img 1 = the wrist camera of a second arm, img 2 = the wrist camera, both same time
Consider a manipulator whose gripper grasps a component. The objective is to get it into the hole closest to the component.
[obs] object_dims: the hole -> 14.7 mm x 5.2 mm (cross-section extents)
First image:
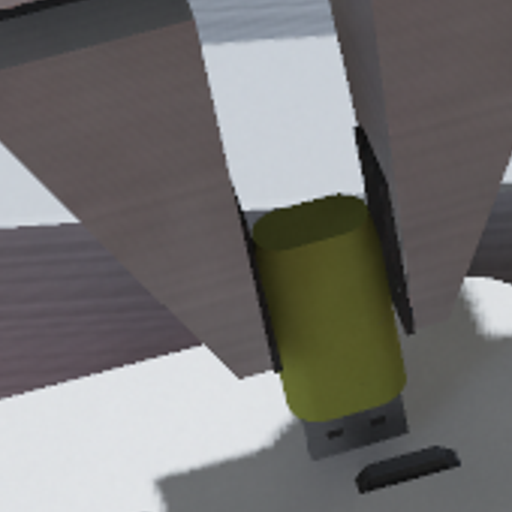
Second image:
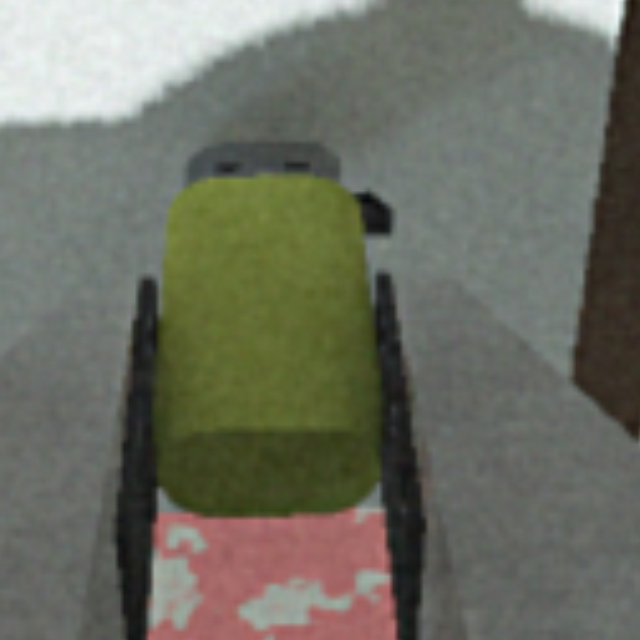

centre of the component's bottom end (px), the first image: (357, 438)
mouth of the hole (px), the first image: (406, 467)
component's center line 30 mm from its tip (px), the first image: (322, 278)
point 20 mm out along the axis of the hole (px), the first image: (387, 362)
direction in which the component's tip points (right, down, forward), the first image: [0.08, 0.68, 0.73]
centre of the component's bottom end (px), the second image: (263, 162)
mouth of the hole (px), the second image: (316, 215)
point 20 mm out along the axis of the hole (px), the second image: (330, 350)
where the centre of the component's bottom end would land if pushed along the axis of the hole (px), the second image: (262, 154)
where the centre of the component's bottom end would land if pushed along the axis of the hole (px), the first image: (358, 444)
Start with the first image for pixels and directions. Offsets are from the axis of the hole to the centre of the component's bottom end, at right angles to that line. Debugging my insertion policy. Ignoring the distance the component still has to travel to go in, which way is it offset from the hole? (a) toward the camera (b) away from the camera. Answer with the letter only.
b
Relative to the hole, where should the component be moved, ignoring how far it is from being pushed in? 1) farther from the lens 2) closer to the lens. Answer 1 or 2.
2
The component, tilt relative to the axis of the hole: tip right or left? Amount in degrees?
right, 0.8 deg
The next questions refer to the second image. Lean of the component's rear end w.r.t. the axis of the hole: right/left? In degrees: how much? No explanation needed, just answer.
left, 0.8 deg
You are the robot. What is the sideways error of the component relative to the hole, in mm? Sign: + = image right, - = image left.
-5 mm
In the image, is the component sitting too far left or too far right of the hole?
Left
